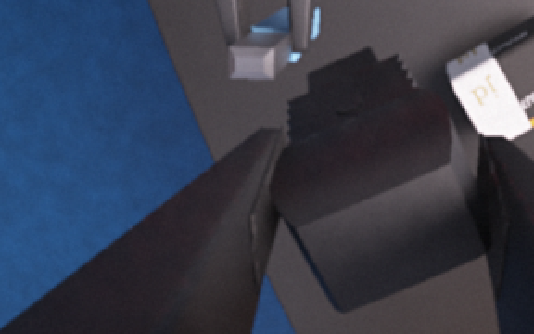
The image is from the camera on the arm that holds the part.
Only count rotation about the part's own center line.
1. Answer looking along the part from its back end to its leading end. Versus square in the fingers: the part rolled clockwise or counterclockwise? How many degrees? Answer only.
23.8° counterclockwise
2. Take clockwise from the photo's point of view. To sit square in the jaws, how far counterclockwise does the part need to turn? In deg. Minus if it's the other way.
-23.8
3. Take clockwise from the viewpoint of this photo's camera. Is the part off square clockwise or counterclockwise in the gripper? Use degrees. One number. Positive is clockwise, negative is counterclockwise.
-23.8
